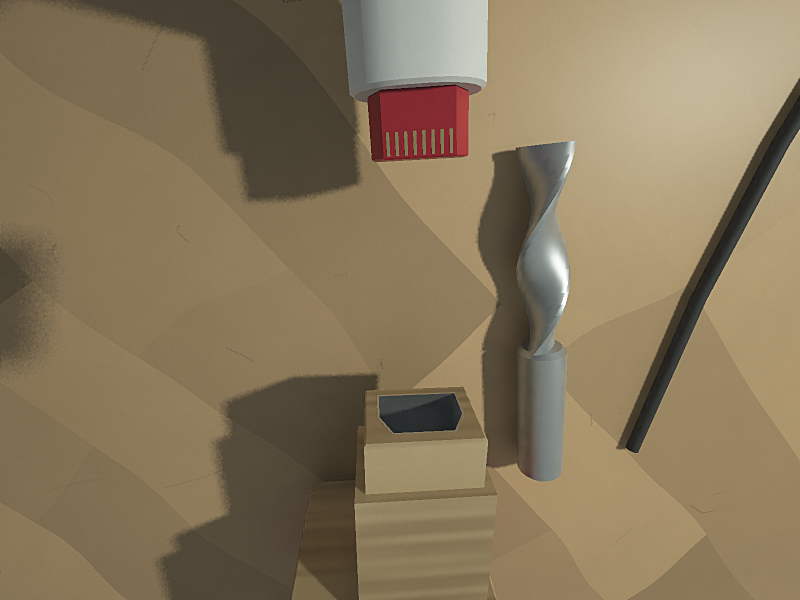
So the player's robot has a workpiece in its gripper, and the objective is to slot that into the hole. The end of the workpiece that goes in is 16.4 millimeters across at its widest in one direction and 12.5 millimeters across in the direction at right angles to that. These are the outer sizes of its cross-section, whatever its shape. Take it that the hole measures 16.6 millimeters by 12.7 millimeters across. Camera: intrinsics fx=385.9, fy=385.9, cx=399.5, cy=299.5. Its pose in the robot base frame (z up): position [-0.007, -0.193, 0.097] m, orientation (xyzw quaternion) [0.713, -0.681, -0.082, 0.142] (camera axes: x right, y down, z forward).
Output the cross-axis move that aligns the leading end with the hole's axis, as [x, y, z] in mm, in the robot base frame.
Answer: [0.0, -0.5, 3.8]
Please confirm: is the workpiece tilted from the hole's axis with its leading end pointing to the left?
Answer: no
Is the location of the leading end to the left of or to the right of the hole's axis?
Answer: left
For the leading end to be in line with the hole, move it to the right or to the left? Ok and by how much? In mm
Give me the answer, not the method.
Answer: 1 mm right
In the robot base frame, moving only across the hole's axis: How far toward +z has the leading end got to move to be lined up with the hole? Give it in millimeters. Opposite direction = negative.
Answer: 4
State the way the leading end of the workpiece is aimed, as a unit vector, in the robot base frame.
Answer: [-0.99, -0.11, 0.00]
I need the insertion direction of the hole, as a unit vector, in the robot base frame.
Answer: [-1.00, -0.06, 0.00]
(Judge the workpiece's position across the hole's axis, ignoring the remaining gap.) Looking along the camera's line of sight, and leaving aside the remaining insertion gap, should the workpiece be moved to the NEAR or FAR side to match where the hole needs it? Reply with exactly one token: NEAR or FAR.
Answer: NEAR
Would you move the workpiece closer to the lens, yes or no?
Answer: Yes
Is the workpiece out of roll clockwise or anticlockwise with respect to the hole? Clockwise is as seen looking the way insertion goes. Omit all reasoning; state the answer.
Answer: clockwise
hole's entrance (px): (420, 411)
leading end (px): (419, 159)
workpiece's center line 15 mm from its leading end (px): (416, 59)
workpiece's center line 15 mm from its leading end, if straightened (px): (421, 59)
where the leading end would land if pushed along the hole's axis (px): (416, 401)
